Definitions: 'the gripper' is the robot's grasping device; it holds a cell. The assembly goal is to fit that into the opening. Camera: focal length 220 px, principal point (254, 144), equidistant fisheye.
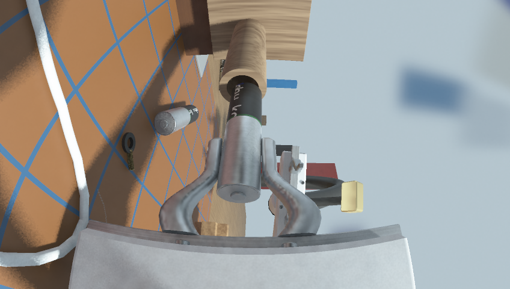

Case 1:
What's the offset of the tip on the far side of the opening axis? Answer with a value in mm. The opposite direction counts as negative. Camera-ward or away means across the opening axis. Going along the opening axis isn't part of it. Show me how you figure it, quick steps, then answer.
Tip at (246, 94), opening at (242, 88)
Gap along the axis ≈ 0.8 mm
Pushed straight in, it lands at (246, 93)
Its miss has a component of 4.8 px to the far side
Scale that way ≈ 1.3 px/mm
Offset = 4.8 / 1.3 = 3.7 mm
So: 3.7
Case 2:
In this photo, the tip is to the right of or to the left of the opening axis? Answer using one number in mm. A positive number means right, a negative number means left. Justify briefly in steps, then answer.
Tip at (246, 94), opening at (242, 88)
Gap along the axis ≈ 0.8 mm
Pushed straight in, it lands at (246, 93)
Its miss has a component of 4.4 px right
Scale that way ≈ 1.68 px/mm
Offset = 4.4 / 1.68 = 2.6 mm
So: 2.6
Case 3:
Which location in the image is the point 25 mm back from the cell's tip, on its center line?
(243, 124)
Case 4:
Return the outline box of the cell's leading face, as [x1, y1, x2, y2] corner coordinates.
[231, 82, 261, 106]
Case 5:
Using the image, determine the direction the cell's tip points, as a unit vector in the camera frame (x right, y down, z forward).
[0.03, -0.77, 0.63]
